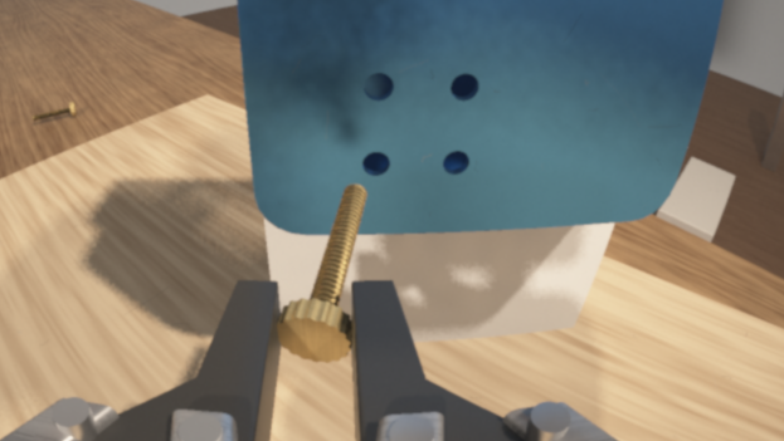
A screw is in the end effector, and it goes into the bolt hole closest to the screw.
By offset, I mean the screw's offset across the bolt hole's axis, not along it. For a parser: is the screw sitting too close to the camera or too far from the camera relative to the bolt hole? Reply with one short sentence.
It is too close to the camera.
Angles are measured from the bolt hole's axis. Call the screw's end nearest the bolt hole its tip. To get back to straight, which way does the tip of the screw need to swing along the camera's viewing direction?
Away from the camera
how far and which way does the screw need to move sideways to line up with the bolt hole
5.1 mm right
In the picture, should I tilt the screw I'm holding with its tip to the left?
Yes
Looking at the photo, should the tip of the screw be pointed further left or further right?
It should be pointed further left.
